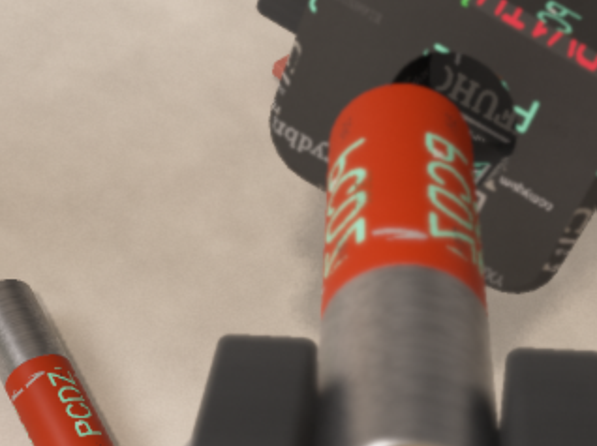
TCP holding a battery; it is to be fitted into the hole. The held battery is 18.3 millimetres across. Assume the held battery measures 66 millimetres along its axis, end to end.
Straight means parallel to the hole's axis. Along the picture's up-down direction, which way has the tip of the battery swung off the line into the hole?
Upward
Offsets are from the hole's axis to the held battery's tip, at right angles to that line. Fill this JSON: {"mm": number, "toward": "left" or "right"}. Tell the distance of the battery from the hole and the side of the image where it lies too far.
{"mm": 2.5, "toward": "left"}
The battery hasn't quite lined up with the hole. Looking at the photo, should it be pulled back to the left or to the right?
It should be pulled back to the right.
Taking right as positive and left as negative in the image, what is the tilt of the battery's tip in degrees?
-21°
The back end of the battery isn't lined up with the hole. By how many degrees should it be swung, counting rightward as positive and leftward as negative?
-21°
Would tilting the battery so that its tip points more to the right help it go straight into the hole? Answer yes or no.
yes
